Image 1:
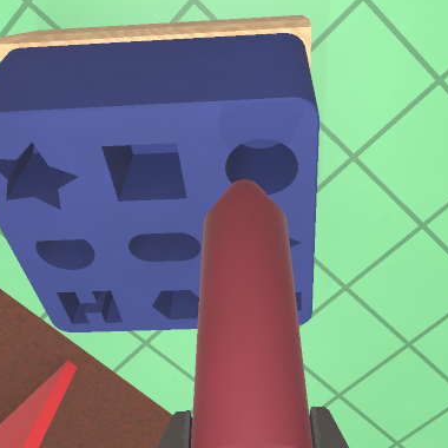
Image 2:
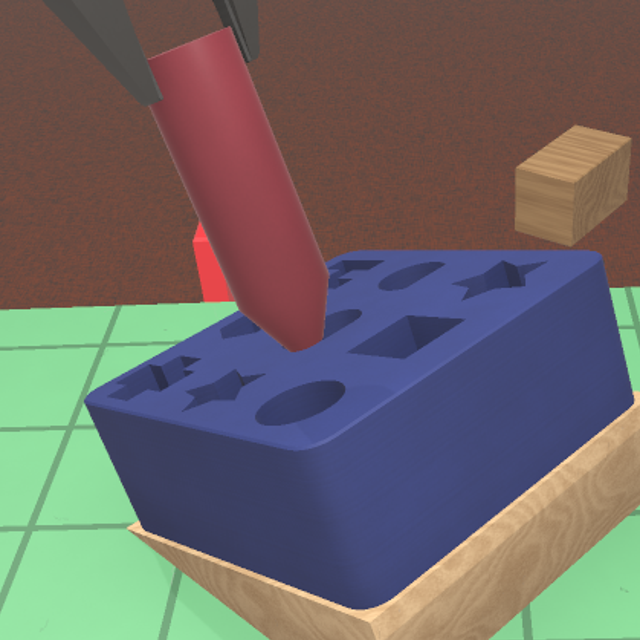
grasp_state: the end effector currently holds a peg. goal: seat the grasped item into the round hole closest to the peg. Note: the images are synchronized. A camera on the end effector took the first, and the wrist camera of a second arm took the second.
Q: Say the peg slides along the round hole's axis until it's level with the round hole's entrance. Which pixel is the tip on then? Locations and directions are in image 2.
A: (323, 393)
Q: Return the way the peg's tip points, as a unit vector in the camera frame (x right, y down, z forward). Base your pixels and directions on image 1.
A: [-0.02, -0.66, 0.75]
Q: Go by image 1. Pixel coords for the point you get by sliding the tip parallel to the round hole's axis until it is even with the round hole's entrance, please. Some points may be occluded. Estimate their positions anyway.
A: (244, 161)
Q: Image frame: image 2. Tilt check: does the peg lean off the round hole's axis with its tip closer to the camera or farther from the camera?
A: Closer
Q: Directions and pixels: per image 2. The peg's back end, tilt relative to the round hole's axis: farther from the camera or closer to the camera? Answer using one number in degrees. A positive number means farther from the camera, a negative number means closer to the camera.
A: 2
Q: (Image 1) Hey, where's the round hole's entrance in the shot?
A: (261, 168)
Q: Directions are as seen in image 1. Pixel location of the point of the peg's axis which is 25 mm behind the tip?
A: (246, 249)
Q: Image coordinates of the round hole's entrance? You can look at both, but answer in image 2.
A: (300, 402)
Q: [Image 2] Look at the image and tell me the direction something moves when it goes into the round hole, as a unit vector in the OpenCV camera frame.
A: [0.29, 0.86, 0.42]
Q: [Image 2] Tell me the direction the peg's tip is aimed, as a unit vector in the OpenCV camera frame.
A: [0.34, 0.85, 0.40]
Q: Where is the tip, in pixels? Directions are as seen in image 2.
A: (305, 343)
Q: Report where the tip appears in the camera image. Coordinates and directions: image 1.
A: (244, 190)
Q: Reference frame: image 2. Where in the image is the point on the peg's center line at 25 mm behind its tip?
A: (270, 260)
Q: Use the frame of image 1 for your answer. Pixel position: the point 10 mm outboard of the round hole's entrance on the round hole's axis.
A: (262, 186)
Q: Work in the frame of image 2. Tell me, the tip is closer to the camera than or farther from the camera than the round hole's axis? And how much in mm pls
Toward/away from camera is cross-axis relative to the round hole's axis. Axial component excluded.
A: 0 mm
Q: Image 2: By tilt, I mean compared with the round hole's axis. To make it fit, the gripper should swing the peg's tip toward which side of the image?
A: Left
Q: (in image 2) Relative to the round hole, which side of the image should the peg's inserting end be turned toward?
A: Left
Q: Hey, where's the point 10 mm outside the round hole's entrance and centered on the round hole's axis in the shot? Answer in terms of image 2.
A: (288, 370)
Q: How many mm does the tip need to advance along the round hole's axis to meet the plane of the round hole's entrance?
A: 16 mm
